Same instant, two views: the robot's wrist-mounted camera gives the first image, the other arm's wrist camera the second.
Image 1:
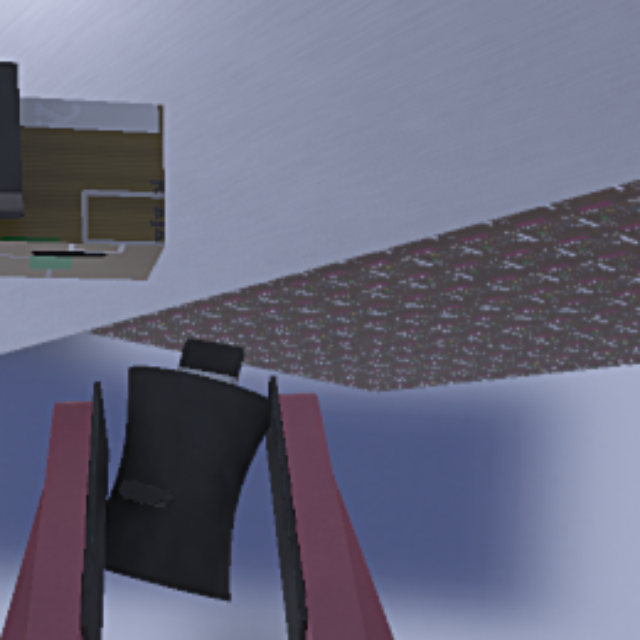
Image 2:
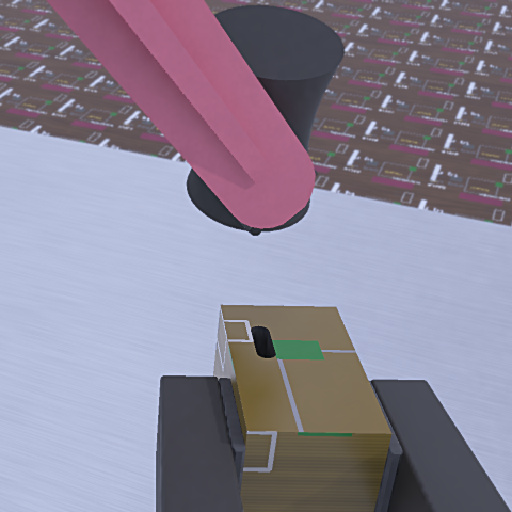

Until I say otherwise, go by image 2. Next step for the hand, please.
Tilt the gripped component's tail end 3 deg left and 16 deg to the far side, pivoting on its tip. Roll it 32 deg clockwise, as seen from its tail end. Move the gripped component 5.6 mm right and 18.7 mm to the near side. Then slide it straight in.
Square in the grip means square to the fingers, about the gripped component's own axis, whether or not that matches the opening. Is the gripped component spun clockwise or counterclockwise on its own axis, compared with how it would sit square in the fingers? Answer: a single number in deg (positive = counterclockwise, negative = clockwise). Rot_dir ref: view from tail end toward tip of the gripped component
22
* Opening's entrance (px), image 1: (69, 254)
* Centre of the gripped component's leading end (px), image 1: (215, 343)
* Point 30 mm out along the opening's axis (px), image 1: (71, 477)
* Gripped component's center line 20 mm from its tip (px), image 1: (177, 486)
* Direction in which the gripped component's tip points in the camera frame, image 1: [0.25, -0.96, 0.08]
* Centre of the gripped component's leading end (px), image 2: (242, 221)
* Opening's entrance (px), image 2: (263, 341)
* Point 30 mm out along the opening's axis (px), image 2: (286, 159)
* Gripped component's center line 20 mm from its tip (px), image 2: (259, 118)
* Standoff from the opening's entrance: 12.2 mm
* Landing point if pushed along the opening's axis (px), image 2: (235, 285)
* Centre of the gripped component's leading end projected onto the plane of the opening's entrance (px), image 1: (214, 254)
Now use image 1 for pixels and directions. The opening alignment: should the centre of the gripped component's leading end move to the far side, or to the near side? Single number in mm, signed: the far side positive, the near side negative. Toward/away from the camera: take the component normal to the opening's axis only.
-0.3
